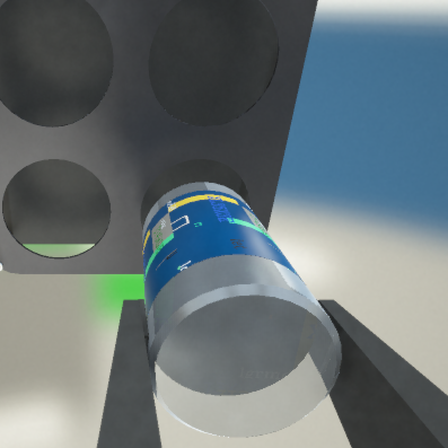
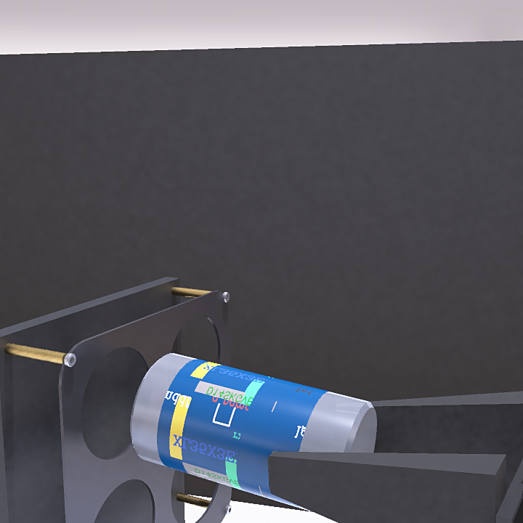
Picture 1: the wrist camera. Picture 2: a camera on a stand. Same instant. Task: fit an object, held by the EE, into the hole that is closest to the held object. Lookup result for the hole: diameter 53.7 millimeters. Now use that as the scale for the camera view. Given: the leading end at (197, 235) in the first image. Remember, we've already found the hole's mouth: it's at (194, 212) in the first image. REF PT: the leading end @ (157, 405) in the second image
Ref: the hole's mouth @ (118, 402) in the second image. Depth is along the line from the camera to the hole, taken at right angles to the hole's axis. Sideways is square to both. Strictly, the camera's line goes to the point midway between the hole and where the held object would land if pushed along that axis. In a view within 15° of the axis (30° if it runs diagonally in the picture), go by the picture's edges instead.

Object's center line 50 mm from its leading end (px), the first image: (214, 286)
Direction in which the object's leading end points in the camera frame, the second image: [-0.91, -0.17, 0.37]
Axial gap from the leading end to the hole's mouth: 0.021 m
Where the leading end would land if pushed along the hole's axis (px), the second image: (121, 397)
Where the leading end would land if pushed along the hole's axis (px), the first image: (189, 215)
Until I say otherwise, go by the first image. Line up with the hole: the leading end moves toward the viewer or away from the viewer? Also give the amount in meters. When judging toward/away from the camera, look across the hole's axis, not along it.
Toward, 0.001 m
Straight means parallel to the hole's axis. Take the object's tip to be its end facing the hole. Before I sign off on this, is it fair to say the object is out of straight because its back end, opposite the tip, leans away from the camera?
No
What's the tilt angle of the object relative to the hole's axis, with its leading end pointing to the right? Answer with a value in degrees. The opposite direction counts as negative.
1
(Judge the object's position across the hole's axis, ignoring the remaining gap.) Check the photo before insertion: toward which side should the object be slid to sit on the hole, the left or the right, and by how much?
The right, 3 mm
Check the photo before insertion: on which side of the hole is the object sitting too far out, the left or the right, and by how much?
The left, 3 mm
